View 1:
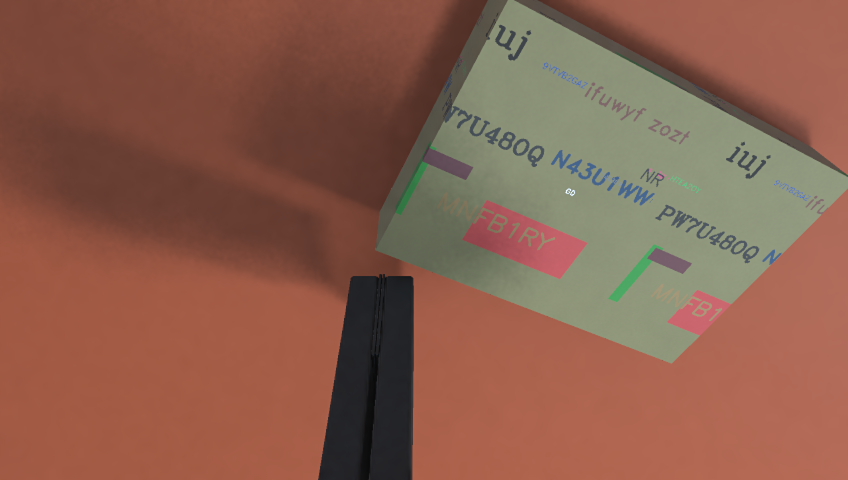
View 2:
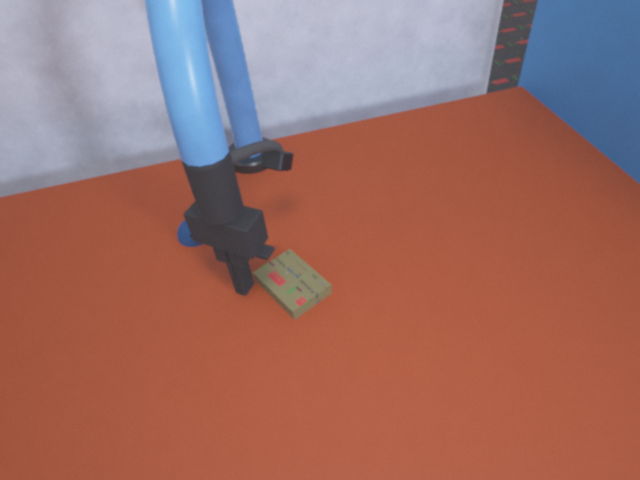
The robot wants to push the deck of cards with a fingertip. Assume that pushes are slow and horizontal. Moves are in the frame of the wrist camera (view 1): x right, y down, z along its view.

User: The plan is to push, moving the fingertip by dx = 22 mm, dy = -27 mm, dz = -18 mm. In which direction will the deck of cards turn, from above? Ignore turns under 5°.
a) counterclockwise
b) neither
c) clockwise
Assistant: c
